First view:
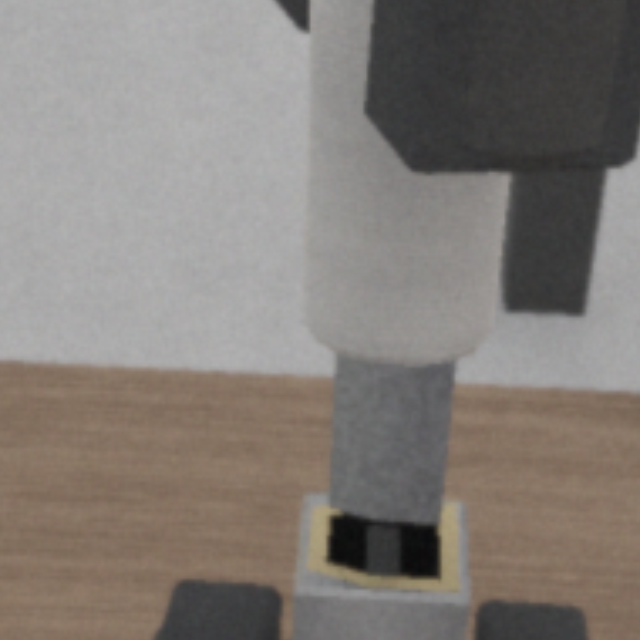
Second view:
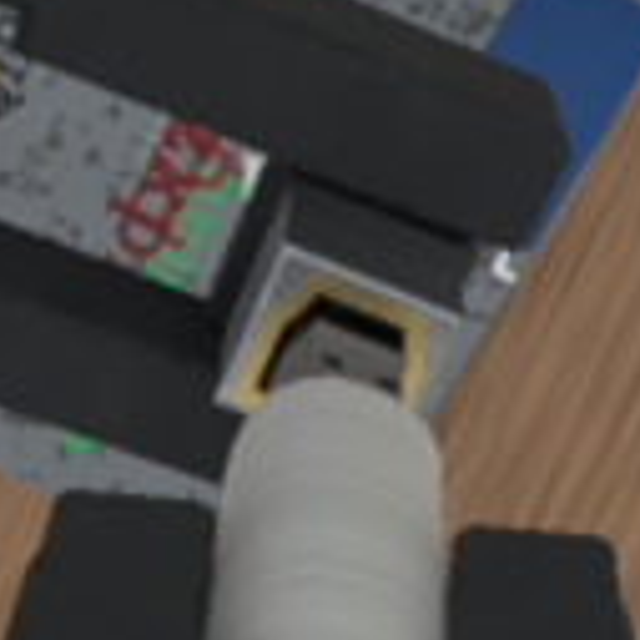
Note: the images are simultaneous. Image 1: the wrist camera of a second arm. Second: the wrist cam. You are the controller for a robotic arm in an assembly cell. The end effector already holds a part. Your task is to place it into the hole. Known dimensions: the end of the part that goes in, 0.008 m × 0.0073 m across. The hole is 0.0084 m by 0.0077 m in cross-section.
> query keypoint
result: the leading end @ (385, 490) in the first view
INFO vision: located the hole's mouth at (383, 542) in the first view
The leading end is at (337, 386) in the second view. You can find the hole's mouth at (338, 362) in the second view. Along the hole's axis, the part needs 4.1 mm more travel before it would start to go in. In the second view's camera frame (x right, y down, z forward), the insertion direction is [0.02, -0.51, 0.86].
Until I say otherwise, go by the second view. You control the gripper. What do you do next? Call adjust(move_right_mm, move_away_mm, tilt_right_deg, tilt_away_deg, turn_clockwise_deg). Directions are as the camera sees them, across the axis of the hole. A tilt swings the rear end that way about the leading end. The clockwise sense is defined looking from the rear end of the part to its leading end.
adjust(-0.1, 0.1, 0, 0, 0)
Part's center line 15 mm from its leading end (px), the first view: (400, 276)
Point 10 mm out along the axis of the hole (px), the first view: (393, 411)
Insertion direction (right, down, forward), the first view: [-0.06, 0.76, 0.65]
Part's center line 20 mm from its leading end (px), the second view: (330, 534)
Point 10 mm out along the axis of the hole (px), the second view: (333, 428)
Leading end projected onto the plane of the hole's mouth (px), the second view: (339, 360)
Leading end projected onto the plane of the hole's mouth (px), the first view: (381, 542)
